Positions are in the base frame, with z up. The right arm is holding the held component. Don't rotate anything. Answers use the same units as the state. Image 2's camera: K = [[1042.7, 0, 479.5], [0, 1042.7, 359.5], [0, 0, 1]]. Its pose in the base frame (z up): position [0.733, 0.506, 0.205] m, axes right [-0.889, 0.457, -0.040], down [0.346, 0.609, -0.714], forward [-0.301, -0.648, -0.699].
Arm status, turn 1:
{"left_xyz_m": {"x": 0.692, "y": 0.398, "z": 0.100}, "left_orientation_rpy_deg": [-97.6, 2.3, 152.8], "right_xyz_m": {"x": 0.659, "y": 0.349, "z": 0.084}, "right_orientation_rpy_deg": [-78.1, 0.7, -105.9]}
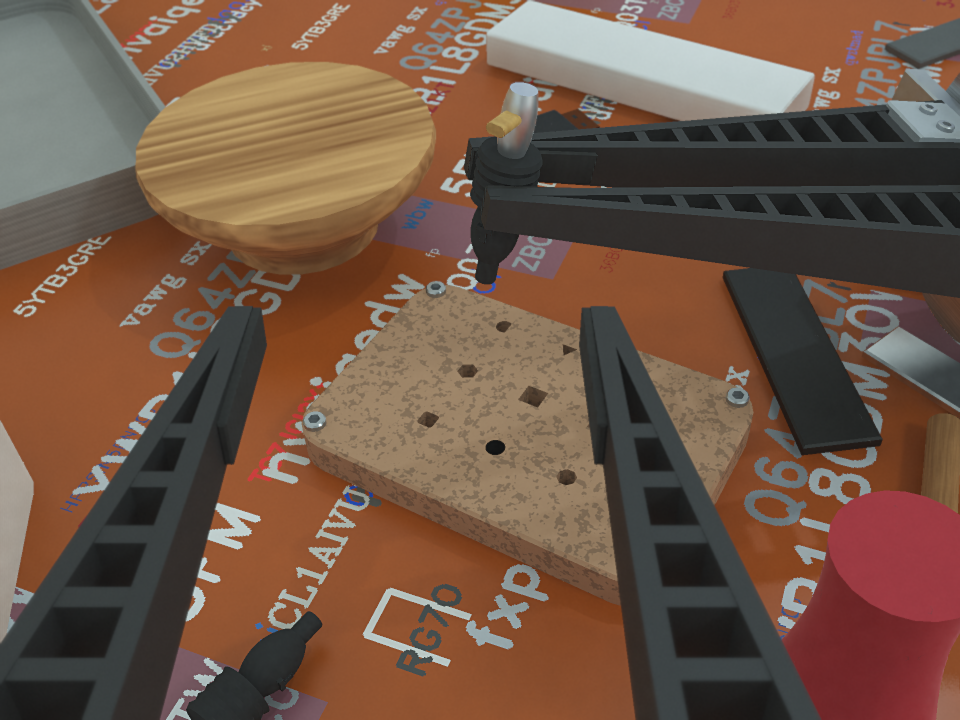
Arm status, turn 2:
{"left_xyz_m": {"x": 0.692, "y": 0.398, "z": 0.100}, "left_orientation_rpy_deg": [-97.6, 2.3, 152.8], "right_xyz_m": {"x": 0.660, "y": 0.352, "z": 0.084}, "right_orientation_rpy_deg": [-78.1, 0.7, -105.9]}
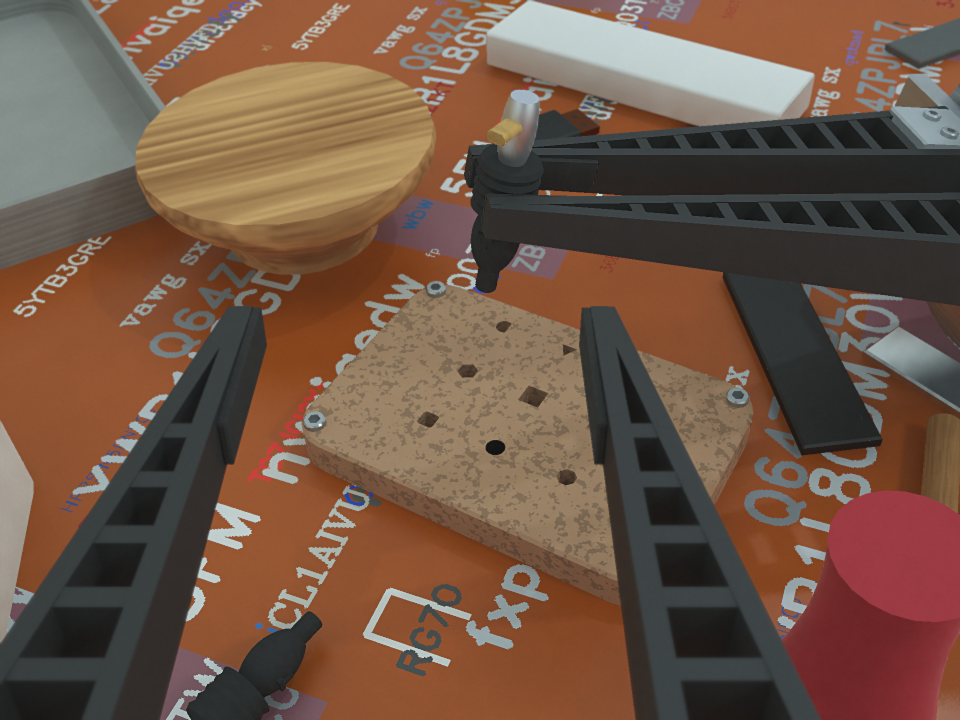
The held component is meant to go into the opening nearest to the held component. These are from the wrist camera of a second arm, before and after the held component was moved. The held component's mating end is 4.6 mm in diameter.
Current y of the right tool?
0.352
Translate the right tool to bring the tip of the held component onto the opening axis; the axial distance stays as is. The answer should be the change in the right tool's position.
{"x": 0.001, "y": 0.003, "z": 0.000}
